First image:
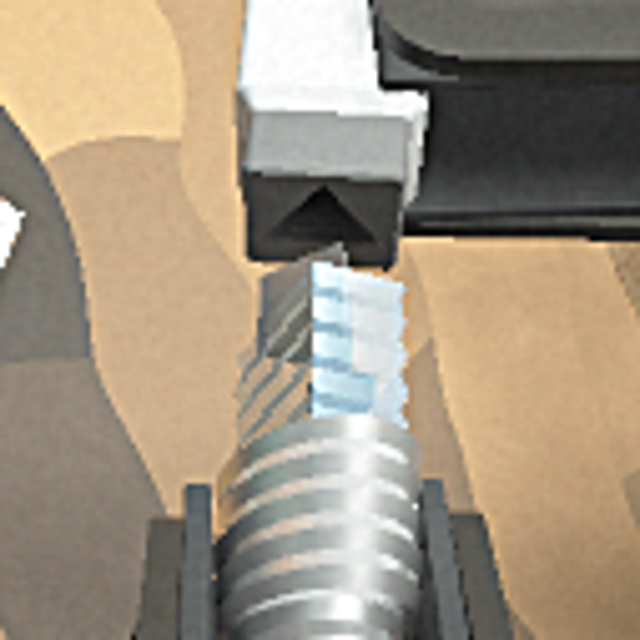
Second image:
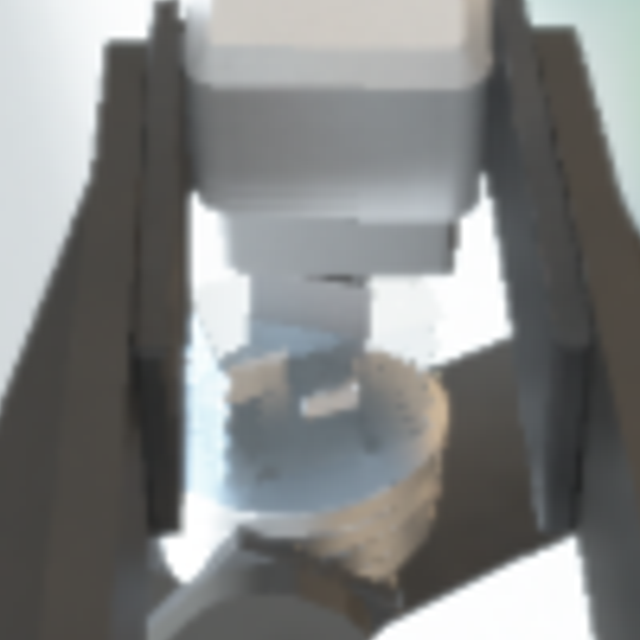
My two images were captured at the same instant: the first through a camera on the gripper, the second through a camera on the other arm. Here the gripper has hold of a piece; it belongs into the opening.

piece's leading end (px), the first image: (318, 271)
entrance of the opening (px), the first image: (321, 223)
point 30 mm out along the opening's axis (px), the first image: (298, 507)
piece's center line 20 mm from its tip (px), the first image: (316, 458)
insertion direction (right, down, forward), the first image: [0.11, -0.91, 0.41]
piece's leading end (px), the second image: (317, 252)
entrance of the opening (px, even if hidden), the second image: (341, 198)
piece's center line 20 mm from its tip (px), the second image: (307, 411)
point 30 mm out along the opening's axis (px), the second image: (345, 423)
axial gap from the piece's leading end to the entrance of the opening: 7 mm
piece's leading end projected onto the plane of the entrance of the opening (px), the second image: (315, 198)
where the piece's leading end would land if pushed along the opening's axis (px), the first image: (322, 213)

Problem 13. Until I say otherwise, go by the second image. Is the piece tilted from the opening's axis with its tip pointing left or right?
right

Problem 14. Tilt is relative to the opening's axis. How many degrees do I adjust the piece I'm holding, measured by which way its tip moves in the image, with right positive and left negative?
-4°

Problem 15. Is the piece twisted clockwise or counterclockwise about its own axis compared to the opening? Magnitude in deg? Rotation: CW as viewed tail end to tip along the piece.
23° clockwise

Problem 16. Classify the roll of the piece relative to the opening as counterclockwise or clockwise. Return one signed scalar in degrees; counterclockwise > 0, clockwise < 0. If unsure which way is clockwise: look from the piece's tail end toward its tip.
-23

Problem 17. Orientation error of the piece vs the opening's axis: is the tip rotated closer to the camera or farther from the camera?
farther

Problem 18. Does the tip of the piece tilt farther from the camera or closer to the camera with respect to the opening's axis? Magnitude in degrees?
3° farther
